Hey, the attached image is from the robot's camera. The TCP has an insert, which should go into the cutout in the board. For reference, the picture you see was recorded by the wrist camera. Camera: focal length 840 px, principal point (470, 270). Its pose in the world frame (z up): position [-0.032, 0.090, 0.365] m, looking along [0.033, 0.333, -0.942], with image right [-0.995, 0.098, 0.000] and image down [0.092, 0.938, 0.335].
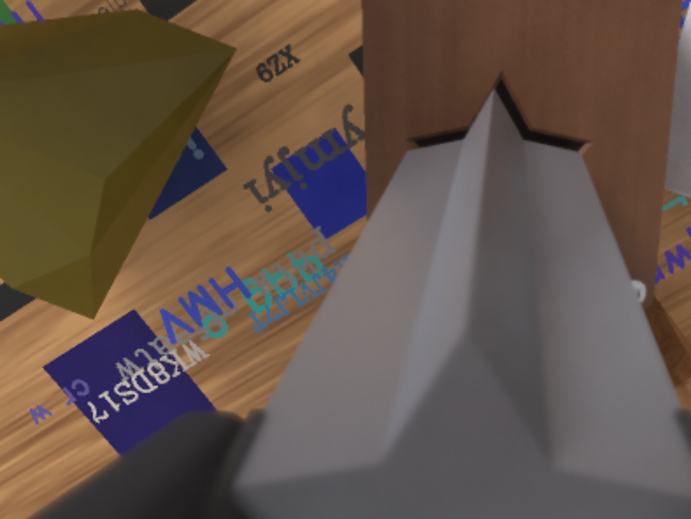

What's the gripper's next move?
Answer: Swing the insert's rear end 2 degrees right, pivoting on its leading end. Shift the insert 2 mm right. Then guide it straight in.

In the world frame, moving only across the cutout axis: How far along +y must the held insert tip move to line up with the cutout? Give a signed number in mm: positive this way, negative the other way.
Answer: 0

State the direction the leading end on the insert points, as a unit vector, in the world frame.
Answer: [-0.04, 0.00, -1.00]

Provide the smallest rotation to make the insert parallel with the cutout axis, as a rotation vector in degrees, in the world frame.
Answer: [0, -2, 0]

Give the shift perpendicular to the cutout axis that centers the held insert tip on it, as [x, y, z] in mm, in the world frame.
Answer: [-1.6, -0.2, 0.0]

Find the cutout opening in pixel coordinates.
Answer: (499, 170)

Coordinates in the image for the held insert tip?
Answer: (493, 179)

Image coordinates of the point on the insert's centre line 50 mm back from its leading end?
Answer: (488, 248)

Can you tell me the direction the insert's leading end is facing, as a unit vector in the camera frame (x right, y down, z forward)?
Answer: [0.04, -0.34, 0.94]

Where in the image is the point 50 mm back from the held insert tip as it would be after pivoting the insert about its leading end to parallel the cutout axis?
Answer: (500, 247)

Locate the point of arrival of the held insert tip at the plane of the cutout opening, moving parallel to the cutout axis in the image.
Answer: (492, 172)
